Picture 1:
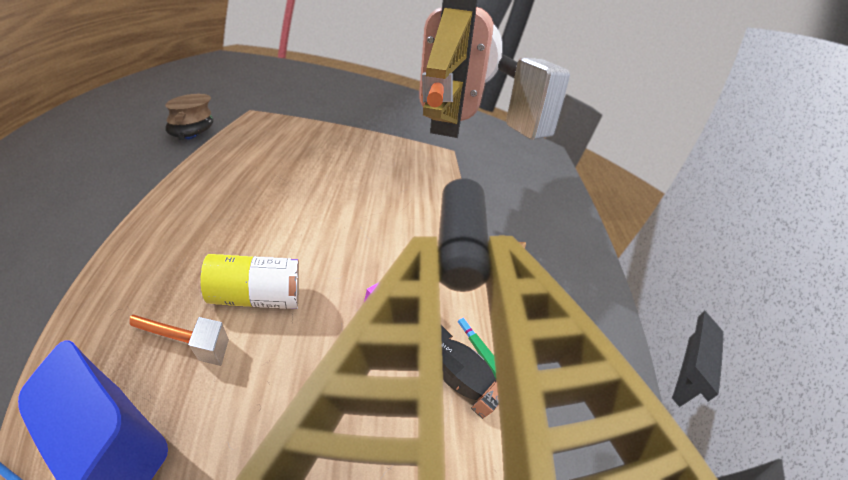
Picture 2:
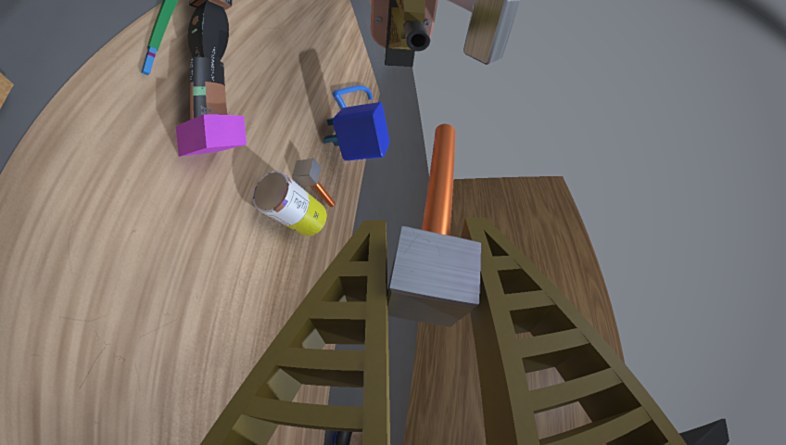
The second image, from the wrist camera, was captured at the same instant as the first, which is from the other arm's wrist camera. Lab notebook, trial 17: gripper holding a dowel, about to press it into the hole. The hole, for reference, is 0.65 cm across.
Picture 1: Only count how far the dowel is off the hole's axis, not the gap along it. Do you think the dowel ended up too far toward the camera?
Yes
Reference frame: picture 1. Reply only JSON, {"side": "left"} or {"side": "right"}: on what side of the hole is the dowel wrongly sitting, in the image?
{"side": "left"}
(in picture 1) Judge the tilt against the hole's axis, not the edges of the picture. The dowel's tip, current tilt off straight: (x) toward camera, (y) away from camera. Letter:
x
